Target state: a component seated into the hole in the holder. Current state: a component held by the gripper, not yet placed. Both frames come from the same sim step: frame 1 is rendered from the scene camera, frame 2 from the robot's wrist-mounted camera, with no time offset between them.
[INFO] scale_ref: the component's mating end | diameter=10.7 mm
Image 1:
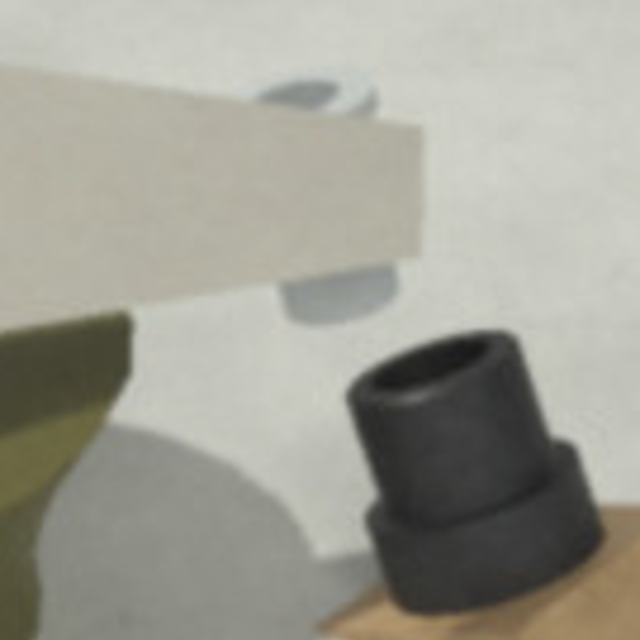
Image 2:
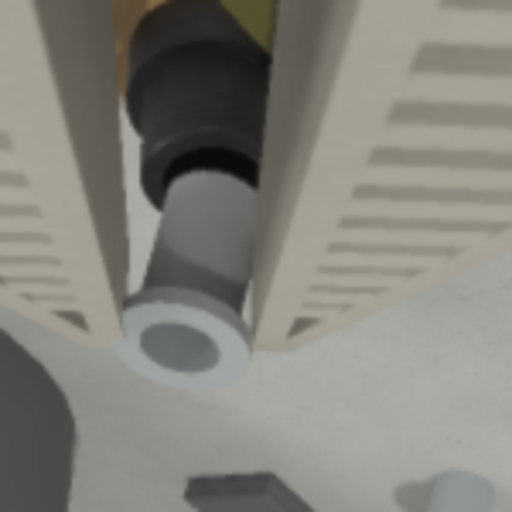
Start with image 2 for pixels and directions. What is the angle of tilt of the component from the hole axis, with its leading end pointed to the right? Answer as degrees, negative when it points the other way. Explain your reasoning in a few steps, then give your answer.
Leading end at [216, 206]
10 mm back along its center line: [197, 277]
If it were straight, that would be at [215, 278]
The difference has a component of 17.7 px to the left
At about 9.63 px/mm, that's 17.7 / 9.63 = 1.8 mm
Its tail end leans asin(1.8 / 10) = 10° that way, so its leading end points to the right
Final answer: 10
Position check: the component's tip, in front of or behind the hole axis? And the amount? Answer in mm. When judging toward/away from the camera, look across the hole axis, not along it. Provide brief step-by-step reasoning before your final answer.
Image 2: leading end at [216, 206], hole at [214, 182]
Image 1: leading end at [342, 299], hole at [430, 365]
Let g be the gap along the axis, d the offset away from image 2's camera, and s the offset to the right in image 2
s ≈ 0.3 mm
In image 2 it looks 2.5 mm out along the axis: 0.73 g + 0.68 d = 2.5
In image 1 it looks -5.6 mm across the axis (right is positive): 0.9 d - 0.43 s = -5.6
Solving: g = 9.1 mm, d = -6.1 mm
Final answer: in front, 6.1 mm
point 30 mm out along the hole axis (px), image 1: [324, 52]
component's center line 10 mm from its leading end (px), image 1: [317, 197]
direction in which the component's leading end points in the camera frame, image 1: [0.20, 0.85, 0.48]
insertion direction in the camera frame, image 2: [-0.04, -0.84, 0.55]
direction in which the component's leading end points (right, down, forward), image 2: [0.14, -0.83, 0.55]
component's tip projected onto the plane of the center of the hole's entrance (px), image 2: [216, 145]
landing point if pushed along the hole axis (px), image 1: [374, 391]
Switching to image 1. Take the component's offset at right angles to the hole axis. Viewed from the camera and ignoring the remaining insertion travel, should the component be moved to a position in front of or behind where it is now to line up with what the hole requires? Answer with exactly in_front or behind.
behind
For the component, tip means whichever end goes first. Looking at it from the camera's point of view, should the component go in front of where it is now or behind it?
behind
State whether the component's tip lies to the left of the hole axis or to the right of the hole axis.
left
